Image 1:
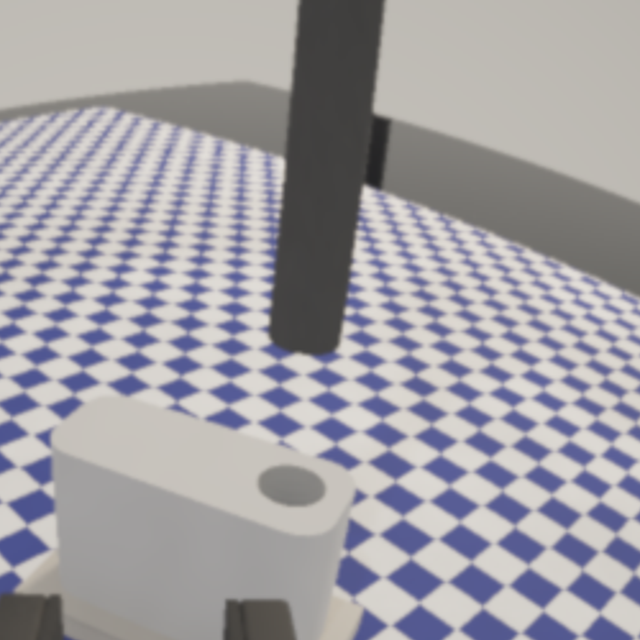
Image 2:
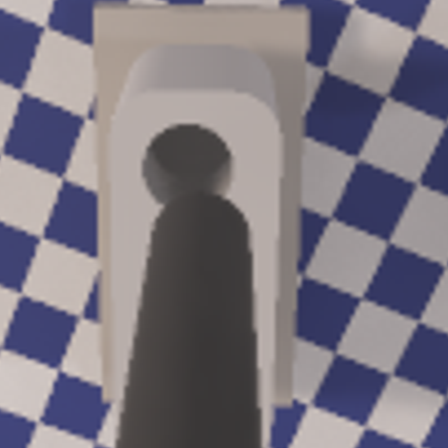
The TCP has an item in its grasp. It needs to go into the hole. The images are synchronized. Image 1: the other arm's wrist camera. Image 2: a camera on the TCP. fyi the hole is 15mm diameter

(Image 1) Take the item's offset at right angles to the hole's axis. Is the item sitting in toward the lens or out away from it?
in
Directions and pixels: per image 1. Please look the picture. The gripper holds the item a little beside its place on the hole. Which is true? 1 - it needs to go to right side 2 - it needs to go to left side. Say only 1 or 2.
1
